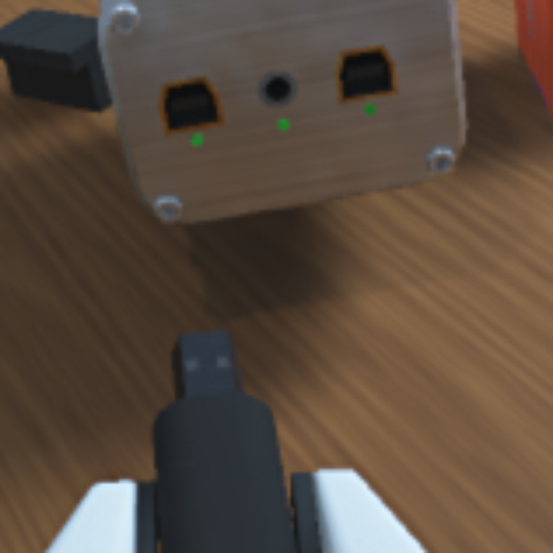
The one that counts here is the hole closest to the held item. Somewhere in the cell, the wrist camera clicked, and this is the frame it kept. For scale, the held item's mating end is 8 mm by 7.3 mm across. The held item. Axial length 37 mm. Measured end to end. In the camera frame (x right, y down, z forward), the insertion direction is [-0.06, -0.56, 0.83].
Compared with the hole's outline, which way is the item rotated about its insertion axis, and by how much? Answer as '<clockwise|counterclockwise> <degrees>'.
clockwise 8
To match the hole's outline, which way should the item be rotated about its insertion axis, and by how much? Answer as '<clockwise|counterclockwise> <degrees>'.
counterclockwise 8
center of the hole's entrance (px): (189, 105)
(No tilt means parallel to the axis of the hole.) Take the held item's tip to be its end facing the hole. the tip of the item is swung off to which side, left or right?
left
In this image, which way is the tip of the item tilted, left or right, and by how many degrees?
Left, 2 degrees
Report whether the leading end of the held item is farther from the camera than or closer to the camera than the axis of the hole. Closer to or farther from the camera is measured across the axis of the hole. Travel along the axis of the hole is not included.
closer
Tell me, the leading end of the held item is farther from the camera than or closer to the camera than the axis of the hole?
closer
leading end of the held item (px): (204, 353)
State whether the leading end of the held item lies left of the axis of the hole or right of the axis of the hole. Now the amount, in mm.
left, 0.6 mm
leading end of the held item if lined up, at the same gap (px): (210, 371)
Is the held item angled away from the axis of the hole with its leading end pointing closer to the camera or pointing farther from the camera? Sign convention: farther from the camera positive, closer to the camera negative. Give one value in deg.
-5
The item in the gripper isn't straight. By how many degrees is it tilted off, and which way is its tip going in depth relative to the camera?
5°, tip toward the camera
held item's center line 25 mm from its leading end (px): (224, 513)
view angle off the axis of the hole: 27 degrees
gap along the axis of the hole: 71.4 mm
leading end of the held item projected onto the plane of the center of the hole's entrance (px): (185, 90)
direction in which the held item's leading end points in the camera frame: [-0.09, -0.62, 0.78]
